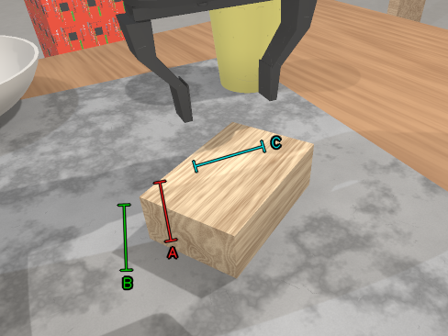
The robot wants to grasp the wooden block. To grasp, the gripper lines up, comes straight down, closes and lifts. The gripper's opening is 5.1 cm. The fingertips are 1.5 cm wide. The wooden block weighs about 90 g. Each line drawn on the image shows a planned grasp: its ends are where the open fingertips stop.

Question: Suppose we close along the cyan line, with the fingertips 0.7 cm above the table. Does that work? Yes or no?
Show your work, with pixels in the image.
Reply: Open fingertips: (195, 166) and (263, 146)
Way in: clear.
The fingers overlap it by 2.2 cm from their tips.
They meet a corner or a slope.
That's too steep for friction to hold.
Answer: No
